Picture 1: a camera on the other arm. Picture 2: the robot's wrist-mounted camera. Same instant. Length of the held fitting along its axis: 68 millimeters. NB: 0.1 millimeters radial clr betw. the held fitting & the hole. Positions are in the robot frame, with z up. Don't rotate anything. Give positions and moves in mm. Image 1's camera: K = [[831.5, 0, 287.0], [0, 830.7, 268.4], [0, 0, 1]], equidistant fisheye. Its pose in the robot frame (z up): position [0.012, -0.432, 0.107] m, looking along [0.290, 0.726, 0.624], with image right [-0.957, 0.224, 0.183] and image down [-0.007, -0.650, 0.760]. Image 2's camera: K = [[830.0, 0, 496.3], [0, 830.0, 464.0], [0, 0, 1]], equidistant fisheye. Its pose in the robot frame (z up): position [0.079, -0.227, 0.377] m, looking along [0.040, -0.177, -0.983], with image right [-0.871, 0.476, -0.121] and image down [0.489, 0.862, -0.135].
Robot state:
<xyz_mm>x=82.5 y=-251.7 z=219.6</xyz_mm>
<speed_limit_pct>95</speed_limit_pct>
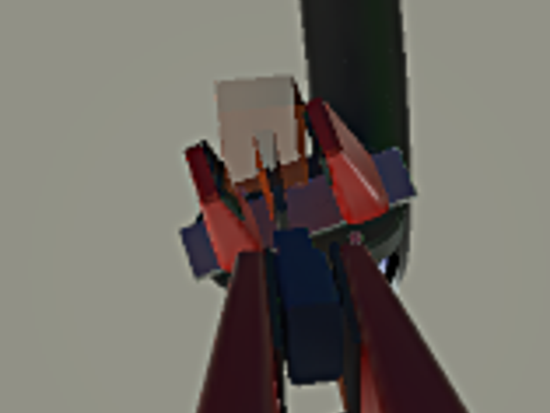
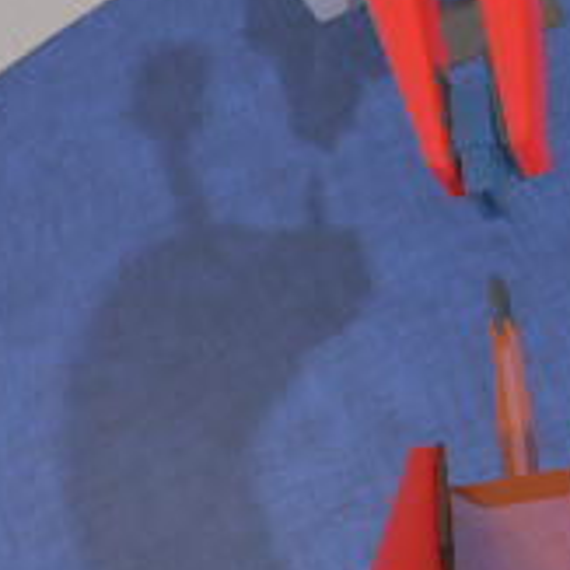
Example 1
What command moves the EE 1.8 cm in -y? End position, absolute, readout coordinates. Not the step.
x=82.5 y=-269.7 z=219.6
